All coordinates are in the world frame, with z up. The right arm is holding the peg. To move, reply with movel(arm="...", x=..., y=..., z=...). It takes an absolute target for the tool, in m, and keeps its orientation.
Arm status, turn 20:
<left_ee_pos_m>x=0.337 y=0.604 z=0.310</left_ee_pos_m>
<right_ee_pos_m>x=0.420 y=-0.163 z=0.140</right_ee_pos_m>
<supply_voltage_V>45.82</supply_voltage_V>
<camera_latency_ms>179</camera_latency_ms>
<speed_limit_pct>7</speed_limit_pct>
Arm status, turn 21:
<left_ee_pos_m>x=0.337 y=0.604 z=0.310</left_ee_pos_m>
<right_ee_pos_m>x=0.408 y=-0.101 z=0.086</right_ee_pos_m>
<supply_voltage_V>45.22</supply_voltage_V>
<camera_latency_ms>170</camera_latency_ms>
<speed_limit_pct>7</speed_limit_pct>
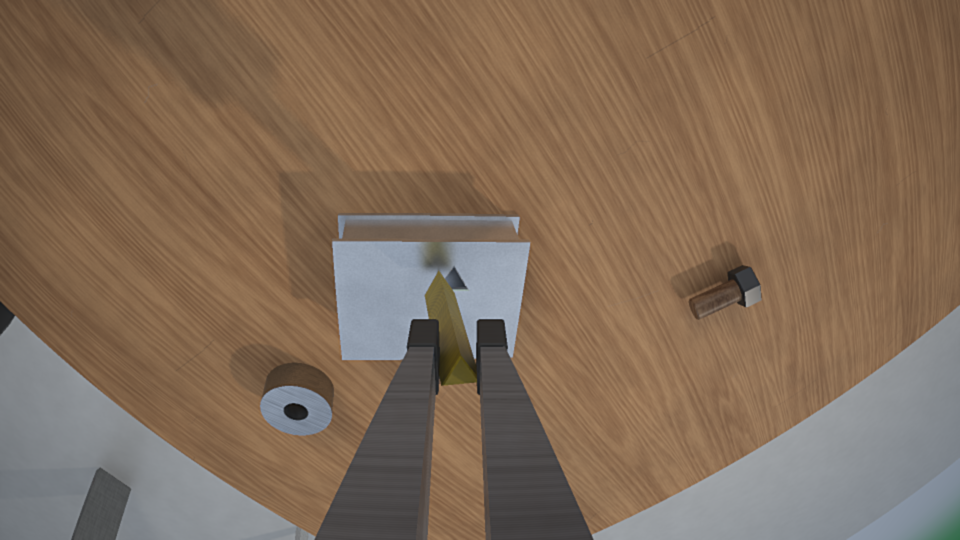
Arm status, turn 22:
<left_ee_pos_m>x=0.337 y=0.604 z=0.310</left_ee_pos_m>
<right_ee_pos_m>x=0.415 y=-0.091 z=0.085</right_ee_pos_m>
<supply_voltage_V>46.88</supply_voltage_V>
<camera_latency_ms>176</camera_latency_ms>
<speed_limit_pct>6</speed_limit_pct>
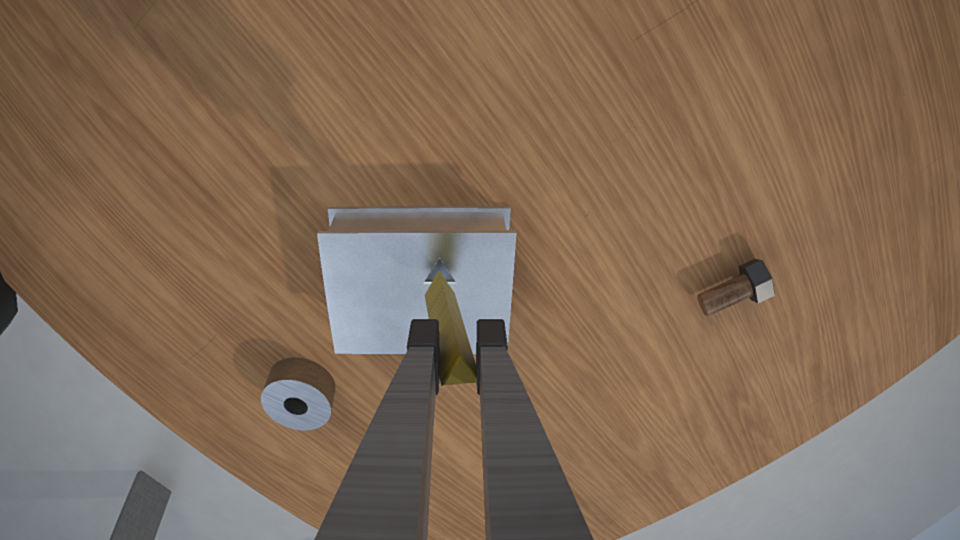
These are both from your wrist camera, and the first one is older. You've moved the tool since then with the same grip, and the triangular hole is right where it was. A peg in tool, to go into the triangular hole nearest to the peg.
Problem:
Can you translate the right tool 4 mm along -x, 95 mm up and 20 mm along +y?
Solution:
movel(arm="right", x=0.411, y=-0.071, z=0.180)
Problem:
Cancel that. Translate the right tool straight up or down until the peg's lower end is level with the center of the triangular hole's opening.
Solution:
movel(arm="right", x=0.415, y=-0.091, z=0.077)
